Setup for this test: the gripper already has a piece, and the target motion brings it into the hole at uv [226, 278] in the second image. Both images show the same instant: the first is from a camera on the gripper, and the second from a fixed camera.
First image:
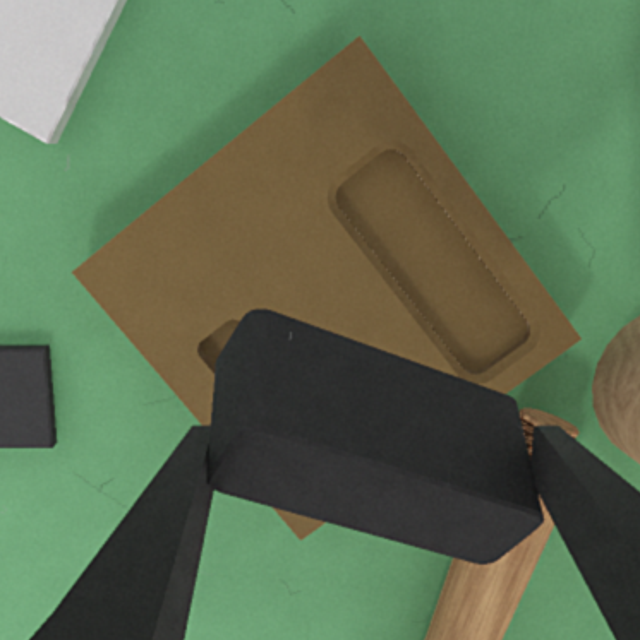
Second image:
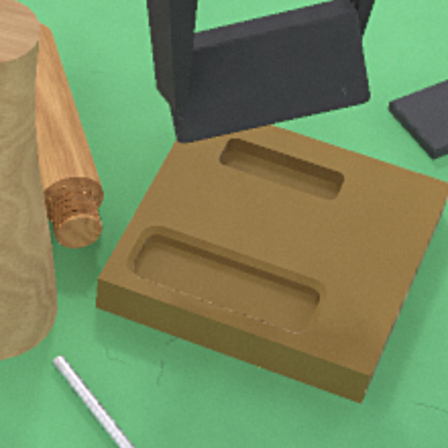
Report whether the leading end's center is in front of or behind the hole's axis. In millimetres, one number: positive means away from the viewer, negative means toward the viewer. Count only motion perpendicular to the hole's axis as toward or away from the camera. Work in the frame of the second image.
23.6
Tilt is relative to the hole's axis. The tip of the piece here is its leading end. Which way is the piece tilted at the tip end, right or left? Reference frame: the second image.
Right
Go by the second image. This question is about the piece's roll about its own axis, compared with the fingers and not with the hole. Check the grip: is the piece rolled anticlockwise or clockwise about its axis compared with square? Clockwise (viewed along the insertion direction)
clockwise
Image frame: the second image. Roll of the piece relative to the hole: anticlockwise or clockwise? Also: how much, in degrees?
25° anticlockwise
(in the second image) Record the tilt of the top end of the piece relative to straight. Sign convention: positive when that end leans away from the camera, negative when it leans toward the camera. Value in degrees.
25°
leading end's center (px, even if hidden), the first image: [370, 383]
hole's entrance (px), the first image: [435, 266]
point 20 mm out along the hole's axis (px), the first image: [448, 279]
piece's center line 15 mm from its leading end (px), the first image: [375, 446]
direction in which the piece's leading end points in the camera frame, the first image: [-0.01, -0.72, 0.70]
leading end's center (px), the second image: [271, 115]
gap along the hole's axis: 49.0 mm
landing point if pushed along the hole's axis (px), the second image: [250, 225]
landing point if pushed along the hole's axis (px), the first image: [357, 329]
